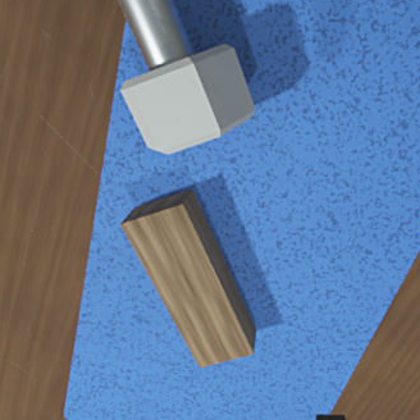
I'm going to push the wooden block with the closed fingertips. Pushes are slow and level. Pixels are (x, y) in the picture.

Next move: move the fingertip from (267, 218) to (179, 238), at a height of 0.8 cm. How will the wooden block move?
It slides, and turns counterclockwise by about 25° (seen from above).
